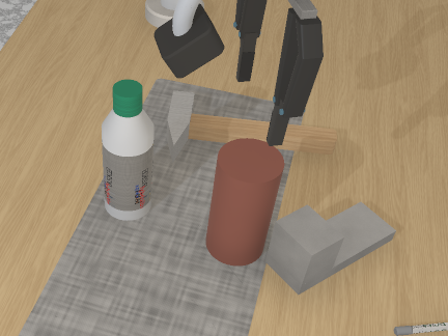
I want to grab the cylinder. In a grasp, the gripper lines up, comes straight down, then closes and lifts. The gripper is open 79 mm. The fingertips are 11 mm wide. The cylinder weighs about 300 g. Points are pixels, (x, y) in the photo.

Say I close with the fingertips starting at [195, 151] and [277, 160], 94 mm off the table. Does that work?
No.
